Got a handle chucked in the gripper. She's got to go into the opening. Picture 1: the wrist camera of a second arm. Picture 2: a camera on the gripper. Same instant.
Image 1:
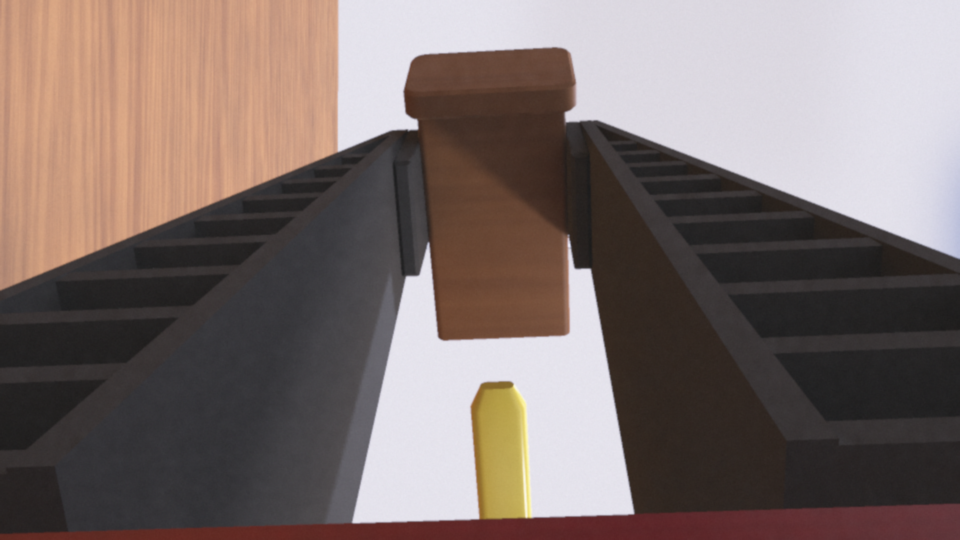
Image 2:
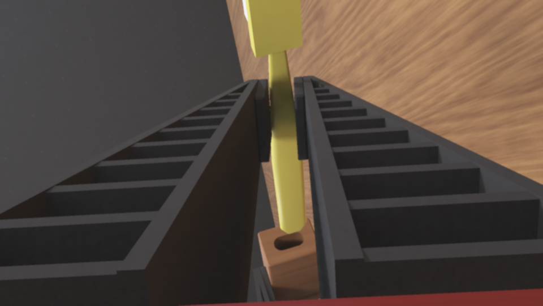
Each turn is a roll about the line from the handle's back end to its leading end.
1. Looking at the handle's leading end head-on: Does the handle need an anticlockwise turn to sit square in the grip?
yes
